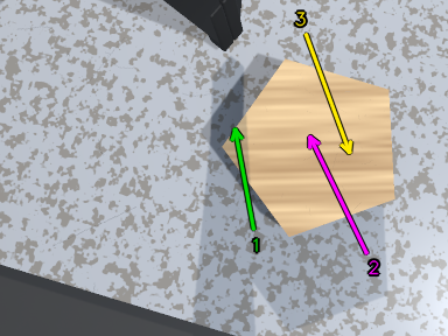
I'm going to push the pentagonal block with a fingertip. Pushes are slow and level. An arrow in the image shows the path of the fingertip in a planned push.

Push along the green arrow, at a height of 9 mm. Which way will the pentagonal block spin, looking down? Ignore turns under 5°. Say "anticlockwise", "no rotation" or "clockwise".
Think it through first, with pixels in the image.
The push goes from (253, 229) to (235, 129).
In the image, it goes mostly up.
The center of mass is at (313, 147).
The push's line passes left of the center of mass.
Pushing up, left of the center of mass, turns it clockwise.
Answer: clockwise
